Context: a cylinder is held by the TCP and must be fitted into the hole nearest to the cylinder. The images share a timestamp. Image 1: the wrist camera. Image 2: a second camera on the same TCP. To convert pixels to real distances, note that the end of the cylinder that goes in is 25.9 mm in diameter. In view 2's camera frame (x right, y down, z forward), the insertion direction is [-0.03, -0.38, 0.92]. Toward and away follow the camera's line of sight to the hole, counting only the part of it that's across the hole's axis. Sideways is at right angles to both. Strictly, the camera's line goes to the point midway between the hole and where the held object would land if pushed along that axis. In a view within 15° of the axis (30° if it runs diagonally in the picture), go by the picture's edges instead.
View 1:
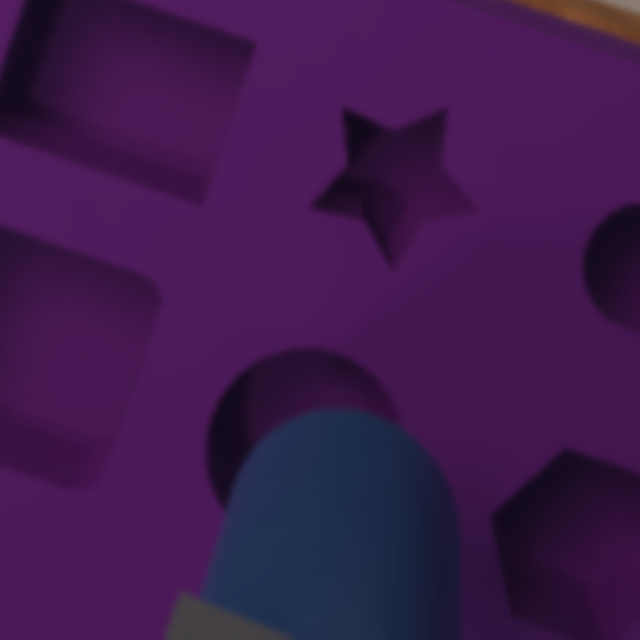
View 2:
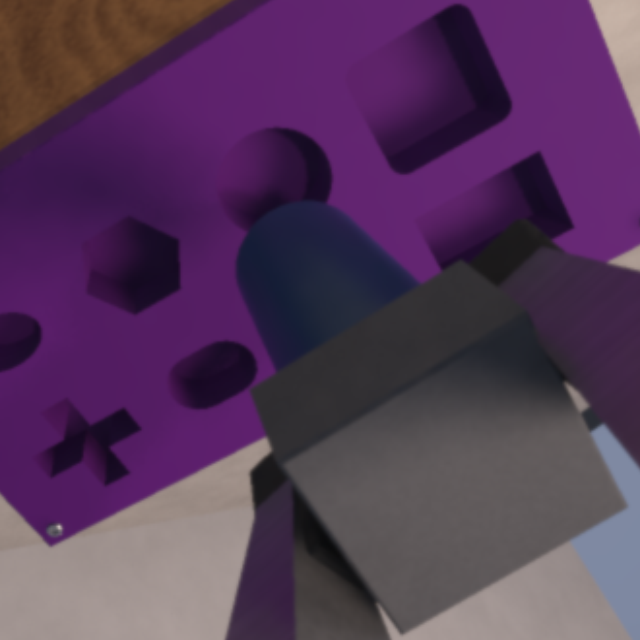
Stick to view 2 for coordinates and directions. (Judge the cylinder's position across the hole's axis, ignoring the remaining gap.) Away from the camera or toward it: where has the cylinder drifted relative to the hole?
Away from it

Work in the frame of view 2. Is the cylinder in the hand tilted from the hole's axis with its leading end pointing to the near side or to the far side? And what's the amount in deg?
2.7° to the far side

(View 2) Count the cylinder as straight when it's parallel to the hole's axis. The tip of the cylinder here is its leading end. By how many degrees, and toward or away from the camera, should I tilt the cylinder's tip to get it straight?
2.7 degrees, toward the camera.
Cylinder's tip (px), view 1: [343, 528]
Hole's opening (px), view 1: [305, 451]
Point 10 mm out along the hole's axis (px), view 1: [306, 488]
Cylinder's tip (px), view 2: [302, 265]
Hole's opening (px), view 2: [274, 183]
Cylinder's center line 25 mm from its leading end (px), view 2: [344, 324]
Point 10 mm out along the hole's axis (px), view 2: [281, 200]
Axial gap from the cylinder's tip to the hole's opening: 0.0292 m
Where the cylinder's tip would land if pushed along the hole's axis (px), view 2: [277, 208]
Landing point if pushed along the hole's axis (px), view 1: [335, 414]

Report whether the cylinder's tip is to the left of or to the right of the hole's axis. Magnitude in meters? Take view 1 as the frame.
0.0041 m right

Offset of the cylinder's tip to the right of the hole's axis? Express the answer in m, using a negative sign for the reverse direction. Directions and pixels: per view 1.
0.0041
